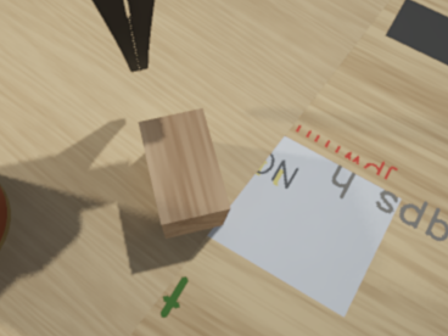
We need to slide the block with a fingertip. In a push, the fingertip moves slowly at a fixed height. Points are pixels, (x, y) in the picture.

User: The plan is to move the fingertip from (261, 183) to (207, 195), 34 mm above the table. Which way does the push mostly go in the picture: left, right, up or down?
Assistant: left

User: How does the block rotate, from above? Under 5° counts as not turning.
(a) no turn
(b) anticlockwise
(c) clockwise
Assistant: c
